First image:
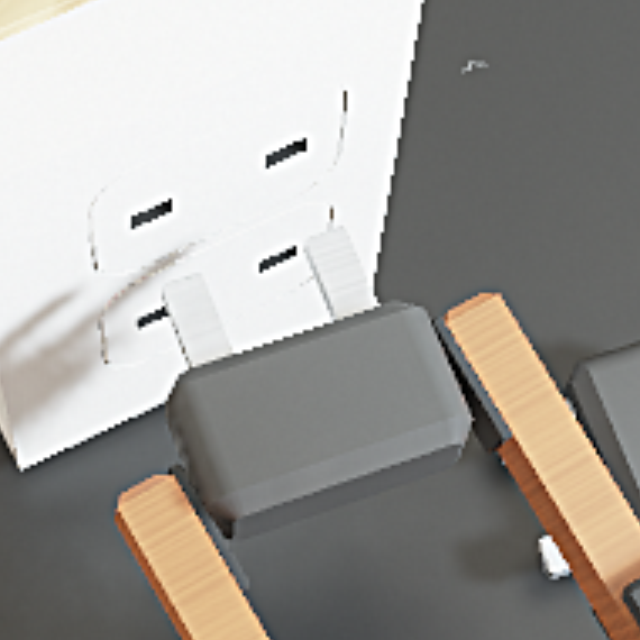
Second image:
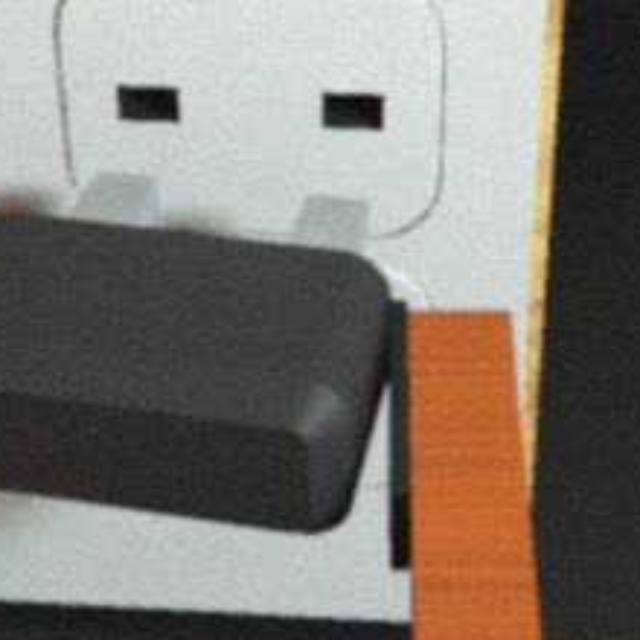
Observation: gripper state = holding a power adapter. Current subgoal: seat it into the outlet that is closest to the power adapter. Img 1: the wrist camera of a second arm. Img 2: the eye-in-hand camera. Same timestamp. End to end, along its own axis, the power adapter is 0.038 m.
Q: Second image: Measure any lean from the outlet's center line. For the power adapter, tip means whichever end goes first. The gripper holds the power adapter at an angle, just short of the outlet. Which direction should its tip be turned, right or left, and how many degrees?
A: Left, 7 degrees
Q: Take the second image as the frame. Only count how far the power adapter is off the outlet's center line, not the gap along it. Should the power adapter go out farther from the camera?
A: No
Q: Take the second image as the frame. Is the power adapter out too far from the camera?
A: Yes
